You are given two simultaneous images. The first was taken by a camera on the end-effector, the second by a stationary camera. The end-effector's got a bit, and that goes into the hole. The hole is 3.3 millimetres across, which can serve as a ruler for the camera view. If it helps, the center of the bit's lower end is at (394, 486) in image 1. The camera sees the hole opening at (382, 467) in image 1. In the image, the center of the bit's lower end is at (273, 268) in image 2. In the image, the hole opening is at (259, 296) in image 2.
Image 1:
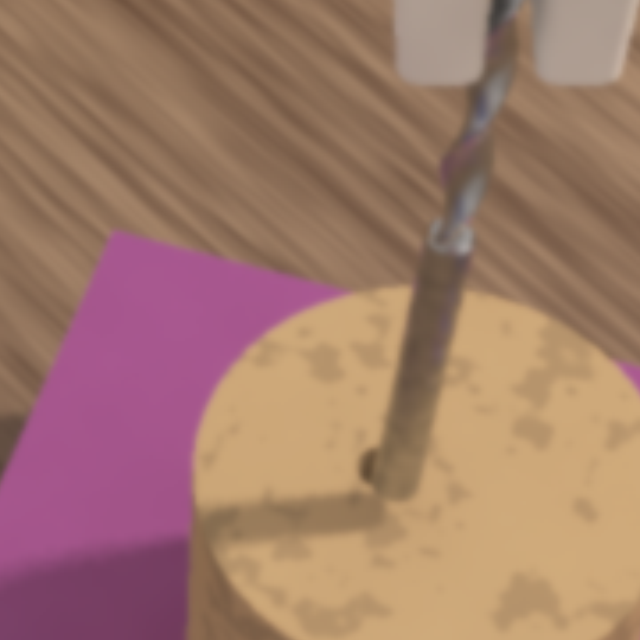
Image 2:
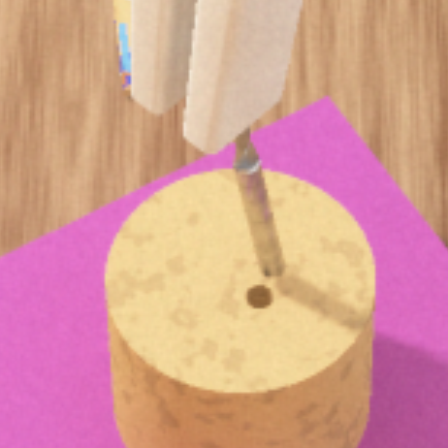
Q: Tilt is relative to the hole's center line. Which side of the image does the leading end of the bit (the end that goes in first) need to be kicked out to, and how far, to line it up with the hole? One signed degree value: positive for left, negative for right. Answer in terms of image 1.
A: -3°

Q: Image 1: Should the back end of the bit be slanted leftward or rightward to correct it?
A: It should be slanted leftward.
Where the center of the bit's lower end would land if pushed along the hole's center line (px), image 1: (392, 505)
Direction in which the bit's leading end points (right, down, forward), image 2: [0.12, 0.50, 0.86]
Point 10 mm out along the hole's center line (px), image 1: (393, 373)
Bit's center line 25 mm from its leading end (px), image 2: (242, 146)

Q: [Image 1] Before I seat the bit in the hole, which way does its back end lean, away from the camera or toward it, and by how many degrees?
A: Away from the camera, by 7 degrees.

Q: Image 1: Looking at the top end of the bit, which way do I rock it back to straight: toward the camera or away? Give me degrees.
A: Toward the camera, 7°
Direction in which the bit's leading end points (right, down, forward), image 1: [-0.12, 0.72, 0.69]
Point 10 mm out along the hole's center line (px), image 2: (259, 247)
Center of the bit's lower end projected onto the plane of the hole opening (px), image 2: (273, 278)
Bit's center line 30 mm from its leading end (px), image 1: (474, 129)
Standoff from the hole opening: 0.20 cm
